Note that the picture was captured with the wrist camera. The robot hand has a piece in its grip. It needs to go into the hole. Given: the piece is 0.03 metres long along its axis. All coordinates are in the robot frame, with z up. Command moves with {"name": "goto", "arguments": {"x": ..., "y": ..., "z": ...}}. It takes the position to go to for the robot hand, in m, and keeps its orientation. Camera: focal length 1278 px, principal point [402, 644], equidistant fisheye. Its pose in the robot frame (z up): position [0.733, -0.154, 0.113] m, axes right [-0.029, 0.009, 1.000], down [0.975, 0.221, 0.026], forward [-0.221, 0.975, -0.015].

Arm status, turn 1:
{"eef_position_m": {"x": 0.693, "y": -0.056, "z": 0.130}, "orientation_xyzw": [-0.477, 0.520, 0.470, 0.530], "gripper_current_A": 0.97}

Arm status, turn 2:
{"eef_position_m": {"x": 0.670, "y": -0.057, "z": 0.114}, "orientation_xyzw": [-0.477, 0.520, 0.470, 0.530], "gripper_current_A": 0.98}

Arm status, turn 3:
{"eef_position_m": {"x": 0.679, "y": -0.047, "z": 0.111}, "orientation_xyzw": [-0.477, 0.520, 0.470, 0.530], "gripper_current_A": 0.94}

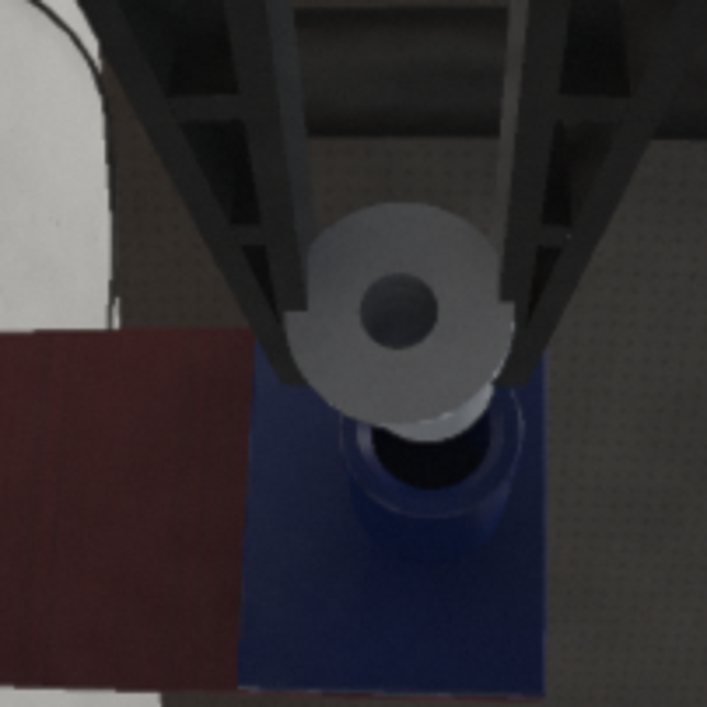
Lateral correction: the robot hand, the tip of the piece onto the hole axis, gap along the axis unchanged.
{"name": "goto", "arguments": {"x": 0.680, "y": -0.047, "z": 0.112}}
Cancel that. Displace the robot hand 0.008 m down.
{"name": "goto", "arguments": {"x": 0.679, "y": -0.047, "z": 0.103}}
